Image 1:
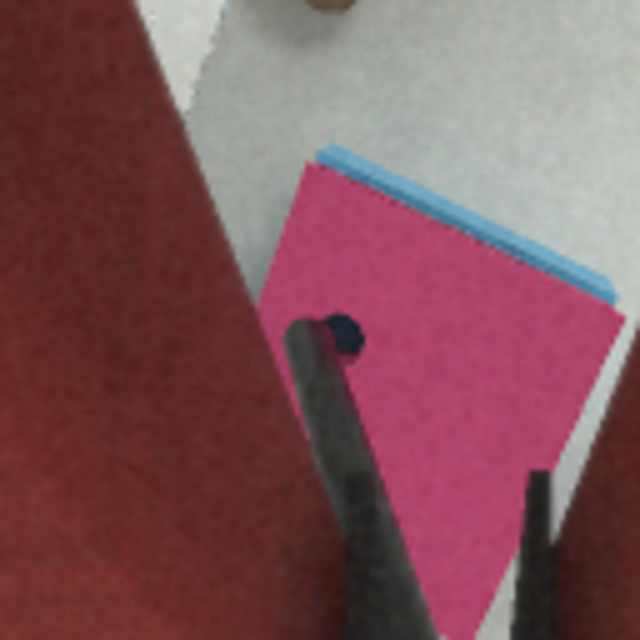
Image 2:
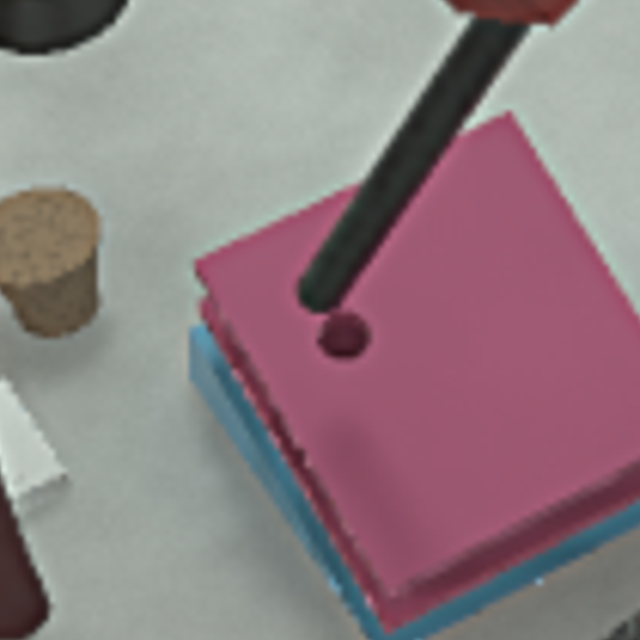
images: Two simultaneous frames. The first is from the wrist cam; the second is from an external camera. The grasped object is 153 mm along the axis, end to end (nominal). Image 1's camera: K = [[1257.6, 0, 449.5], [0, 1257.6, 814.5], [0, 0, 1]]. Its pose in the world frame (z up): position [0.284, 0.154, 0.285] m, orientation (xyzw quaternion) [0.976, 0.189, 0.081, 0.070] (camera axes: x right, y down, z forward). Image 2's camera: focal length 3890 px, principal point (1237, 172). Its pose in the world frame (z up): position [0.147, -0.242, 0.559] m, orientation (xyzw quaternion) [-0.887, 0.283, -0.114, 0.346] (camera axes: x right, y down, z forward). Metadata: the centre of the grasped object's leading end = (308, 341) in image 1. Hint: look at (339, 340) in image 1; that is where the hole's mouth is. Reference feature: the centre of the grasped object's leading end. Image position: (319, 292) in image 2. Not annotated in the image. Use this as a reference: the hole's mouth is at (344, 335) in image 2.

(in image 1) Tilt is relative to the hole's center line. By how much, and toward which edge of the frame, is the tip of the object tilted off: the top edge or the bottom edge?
12° toward the top edge
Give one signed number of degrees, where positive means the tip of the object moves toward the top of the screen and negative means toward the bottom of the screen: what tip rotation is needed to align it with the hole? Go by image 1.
-12
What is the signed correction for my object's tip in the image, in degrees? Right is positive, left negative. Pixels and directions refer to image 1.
11°
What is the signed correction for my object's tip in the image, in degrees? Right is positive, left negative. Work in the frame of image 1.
11°
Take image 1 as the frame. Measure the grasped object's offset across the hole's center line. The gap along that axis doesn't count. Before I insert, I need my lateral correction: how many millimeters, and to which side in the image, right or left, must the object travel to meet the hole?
3 mm, right
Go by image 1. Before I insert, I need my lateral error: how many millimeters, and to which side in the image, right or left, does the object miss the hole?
3 mm, left
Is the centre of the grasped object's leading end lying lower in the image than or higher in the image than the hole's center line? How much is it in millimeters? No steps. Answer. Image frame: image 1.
Higher, 2 mm
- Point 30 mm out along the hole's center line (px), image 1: (324, 363)
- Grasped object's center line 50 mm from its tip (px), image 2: (409, 158)
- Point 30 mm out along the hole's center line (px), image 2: (342, 261)
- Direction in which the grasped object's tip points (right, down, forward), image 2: [-0.47, 0.44, 0.77]
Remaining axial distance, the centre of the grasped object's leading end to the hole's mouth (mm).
Can't tell exactly at this size: roughly 6 to 32 mm. A closer look would help.
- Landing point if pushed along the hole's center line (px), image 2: (321, 343)
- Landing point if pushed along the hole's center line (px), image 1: (319, 327)
